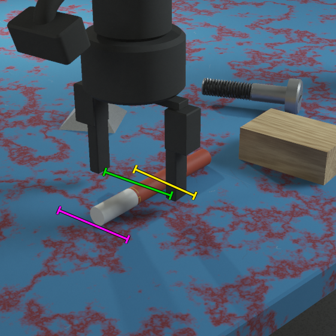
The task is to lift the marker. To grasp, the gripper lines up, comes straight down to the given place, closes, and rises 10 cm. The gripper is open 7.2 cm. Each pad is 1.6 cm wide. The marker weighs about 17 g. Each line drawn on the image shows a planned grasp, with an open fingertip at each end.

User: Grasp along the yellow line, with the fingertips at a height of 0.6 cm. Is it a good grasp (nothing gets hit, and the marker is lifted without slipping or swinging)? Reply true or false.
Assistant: true
